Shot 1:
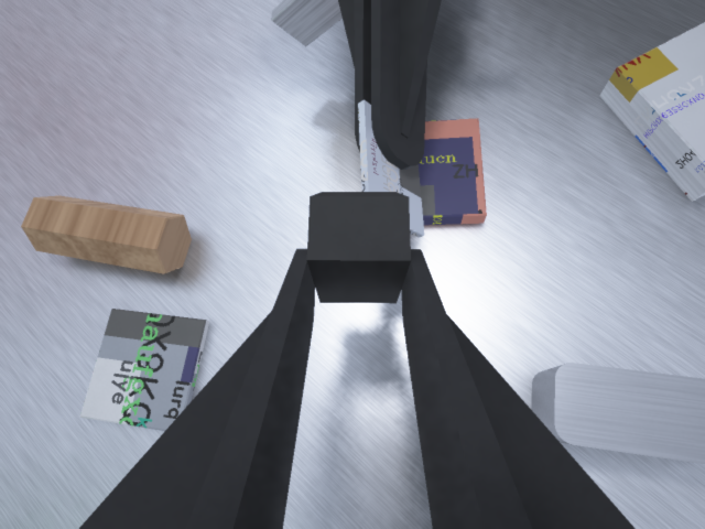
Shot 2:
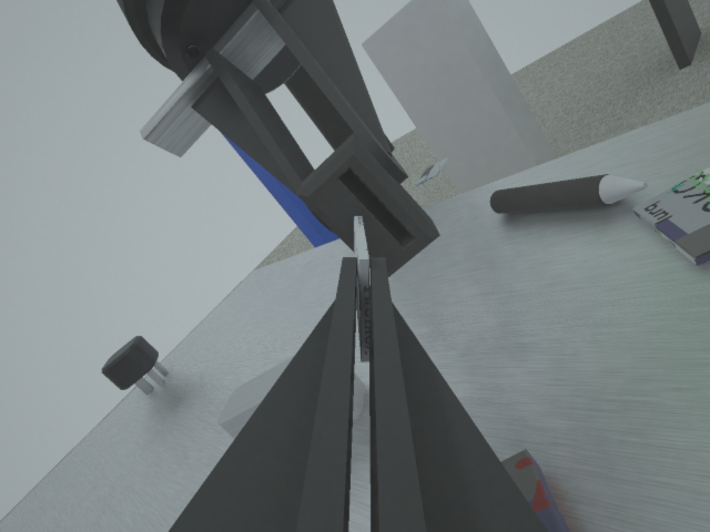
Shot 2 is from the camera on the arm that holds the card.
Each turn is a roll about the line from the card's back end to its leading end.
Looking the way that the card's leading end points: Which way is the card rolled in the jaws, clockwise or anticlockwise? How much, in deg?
2° anticlockwise
